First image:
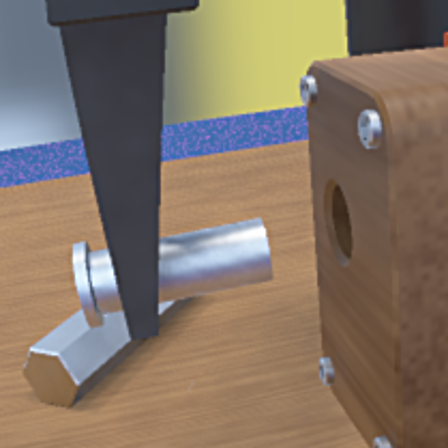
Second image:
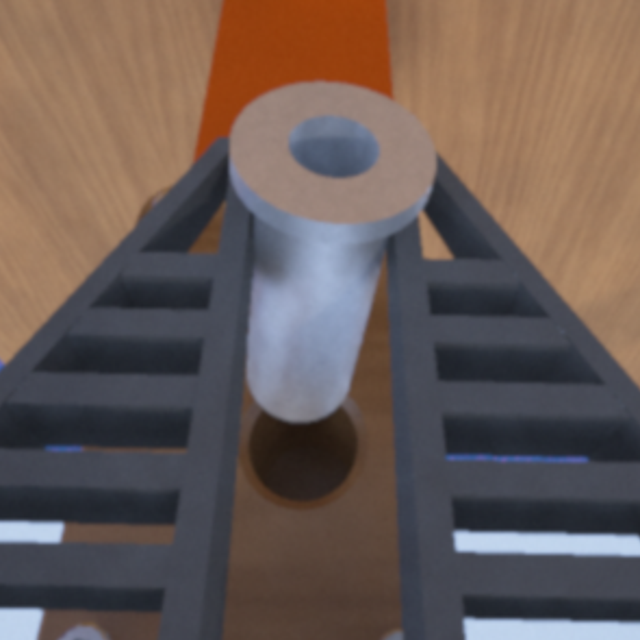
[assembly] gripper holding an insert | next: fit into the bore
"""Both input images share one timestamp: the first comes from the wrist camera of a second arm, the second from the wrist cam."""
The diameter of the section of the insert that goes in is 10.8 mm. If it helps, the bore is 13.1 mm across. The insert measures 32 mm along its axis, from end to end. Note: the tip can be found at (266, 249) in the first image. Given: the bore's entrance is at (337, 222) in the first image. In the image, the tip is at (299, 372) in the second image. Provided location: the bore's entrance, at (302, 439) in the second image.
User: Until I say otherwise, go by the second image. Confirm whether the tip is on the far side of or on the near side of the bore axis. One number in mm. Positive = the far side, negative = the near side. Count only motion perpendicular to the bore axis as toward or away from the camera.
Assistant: 3

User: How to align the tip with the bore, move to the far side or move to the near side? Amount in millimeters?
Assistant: Near side, 3 mm

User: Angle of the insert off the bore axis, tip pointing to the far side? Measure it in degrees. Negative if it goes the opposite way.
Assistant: -4

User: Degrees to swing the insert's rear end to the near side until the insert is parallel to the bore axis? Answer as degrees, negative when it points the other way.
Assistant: 4

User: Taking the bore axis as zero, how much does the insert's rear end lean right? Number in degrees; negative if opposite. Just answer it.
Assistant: 7

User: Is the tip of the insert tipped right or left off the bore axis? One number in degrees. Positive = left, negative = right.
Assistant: 7
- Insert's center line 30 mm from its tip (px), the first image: (94, 283)
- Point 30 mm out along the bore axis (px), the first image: (166, 250)
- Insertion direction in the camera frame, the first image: [0.95, -0.15, 0.29]
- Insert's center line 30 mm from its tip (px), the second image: (330, 167)
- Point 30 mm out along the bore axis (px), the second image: (289, 315)
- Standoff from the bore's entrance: 13 mm
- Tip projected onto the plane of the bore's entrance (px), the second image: (303, 417)
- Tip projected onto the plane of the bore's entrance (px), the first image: (338, 237)

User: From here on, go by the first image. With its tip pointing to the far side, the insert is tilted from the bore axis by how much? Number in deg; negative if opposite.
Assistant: -8

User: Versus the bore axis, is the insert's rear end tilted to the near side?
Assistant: No
